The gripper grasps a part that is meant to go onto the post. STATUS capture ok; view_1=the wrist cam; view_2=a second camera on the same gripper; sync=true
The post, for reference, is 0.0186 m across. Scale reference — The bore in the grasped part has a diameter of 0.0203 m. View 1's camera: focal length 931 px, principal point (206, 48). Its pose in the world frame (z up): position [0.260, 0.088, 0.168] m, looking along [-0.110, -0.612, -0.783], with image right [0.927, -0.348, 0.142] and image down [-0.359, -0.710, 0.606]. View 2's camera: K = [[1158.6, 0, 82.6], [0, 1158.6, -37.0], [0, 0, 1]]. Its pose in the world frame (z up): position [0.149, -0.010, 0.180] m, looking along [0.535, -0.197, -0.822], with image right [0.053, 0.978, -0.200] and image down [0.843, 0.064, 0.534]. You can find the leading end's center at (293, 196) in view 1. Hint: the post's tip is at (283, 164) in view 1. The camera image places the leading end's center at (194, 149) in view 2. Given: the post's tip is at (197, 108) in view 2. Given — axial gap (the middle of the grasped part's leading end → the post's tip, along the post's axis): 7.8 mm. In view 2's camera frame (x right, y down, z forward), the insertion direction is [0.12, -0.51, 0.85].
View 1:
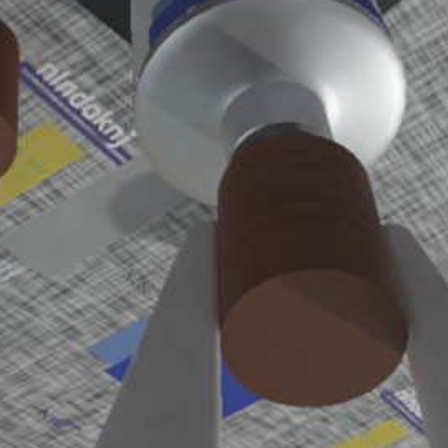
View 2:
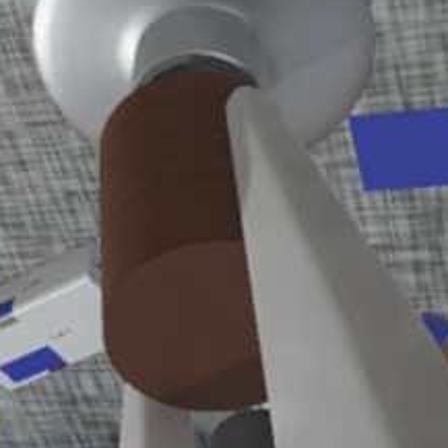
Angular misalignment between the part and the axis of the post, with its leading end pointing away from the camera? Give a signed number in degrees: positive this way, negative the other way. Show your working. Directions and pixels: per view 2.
If it were straight, the part would be seen about 40° from end-on
It's seen about 38° from end-on
Its tail end leans 40 - 38 = 2° toward the camera, so its leading end points away from the camera
So: 2
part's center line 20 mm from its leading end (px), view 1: (305, 284)
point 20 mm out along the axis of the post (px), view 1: (303, 253)
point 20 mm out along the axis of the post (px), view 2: (192, 212)
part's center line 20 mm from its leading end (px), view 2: (209, 259)
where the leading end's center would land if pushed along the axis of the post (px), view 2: (196, 111)
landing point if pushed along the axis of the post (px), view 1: (286, 164)
